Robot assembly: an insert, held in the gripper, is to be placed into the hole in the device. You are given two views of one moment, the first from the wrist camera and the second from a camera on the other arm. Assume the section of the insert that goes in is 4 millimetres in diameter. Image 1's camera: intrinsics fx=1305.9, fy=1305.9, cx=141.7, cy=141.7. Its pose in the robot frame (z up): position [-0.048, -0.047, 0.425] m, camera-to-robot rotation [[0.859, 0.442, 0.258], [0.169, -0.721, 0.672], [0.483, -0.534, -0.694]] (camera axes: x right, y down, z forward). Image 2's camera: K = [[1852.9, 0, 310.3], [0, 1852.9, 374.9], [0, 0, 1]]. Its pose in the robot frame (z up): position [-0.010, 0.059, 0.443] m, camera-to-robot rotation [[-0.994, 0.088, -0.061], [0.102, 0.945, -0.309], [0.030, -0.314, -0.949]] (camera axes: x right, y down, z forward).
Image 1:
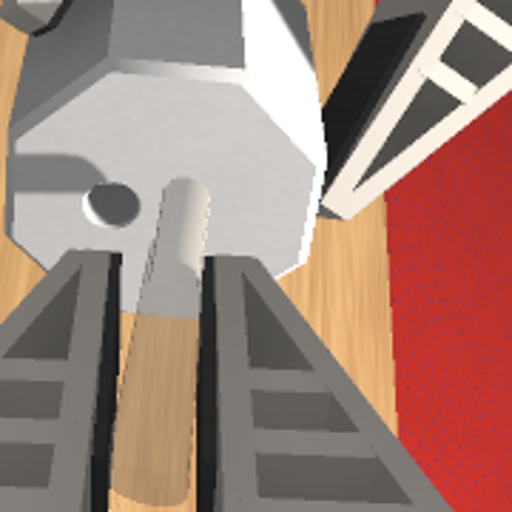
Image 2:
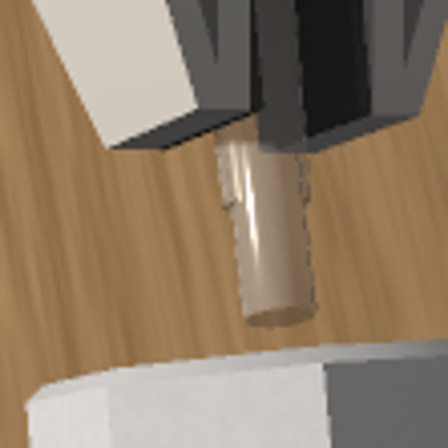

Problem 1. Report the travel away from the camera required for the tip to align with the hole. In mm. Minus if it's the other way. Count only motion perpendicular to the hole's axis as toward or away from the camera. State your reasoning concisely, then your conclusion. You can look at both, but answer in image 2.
Image 2: tip at (280, 317), hole at (347, 362)
Image 1: tip at (186, 193), hole at (111, 205)
Let g be the gap along the axis, d the offset away from image 2's camera, and s the offset to the right in image 2
s ≈ -3.5 mm
In image 2 it looks 2.7 mm out along the axis: 1.0 g - 0.06 d = 2.7
In image 1 it looks -1.6 mm out along the axis: 0.6 g + 0.7 d - 0.39 s = -1.6
Solving: g = 2.3 mm, d = -6.2 mm
So: 6.2
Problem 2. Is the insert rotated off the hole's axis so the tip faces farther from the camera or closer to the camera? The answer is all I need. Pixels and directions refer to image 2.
Closer
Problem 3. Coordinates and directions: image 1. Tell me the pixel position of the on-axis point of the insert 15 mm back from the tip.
(166, 335)
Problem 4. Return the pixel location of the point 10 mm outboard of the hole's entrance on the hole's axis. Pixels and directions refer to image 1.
(104, 279)
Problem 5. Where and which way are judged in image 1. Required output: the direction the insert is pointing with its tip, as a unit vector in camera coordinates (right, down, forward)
[0.13, -0.68, 0.72]
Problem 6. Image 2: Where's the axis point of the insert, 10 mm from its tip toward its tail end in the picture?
(261, 146)
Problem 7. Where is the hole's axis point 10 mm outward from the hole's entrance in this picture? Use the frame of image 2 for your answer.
(332, 191)
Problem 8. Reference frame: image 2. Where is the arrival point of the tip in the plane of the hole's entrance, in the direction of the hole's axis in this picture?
(284, 361)
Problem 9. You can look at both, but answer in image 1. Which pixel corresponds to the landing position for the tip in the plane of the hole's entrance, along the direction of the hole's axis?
(187, 177)
